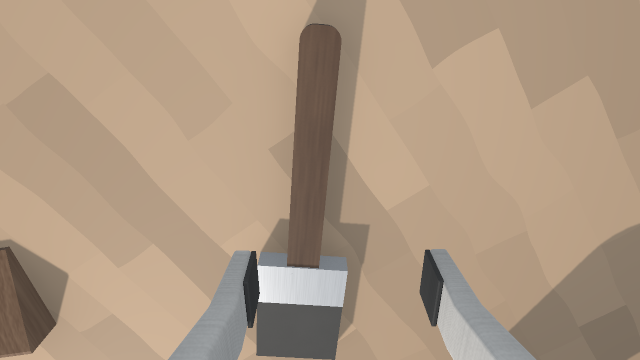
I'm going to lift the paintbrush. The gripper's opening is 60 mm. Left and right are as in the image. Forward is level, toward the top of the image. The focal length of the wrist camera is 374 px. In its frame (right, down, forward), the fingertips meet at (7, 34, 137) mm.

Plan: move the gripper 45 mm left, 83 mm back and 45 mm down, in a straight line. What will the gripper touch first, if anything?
Nothing
